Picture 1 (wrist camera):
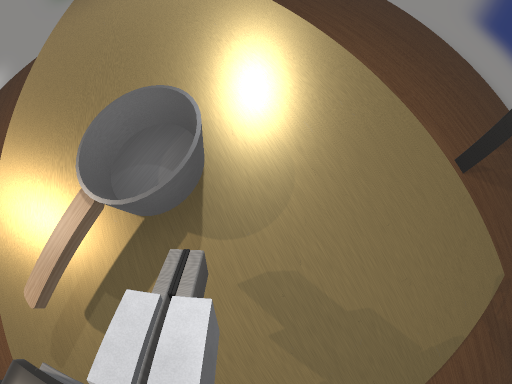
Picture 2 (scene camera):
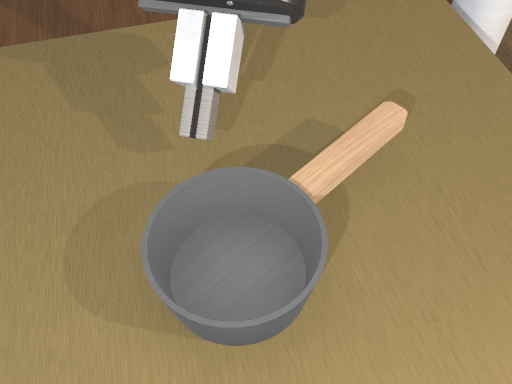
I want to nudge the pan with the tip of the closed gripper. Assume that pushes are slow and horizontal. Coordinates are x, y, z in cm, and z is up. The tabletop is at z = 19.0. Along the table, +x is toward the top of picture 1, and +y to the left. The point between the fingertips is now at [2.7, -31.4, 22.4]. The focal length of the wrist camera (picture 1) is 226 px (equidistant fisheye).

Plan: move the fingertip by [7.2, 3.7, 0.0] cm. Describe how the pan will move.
It slides, and turns counterclockwise by about 10° (seen from above).

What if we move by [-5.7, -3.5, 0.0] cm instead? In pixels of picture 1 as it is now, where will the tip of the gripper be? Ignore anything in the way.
[244, 351]

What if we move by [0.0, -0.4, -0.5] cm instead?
[197, 262]

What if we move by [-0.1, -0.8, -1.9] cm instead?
[207, 266]

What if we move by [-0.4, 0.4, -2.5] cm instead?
[193, 269]

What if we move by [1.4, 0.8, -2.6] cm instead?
[190, 245]

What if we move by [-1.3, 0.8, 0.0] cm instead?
[177, 280]

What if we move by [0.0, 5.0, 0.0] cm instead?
[124, 255]
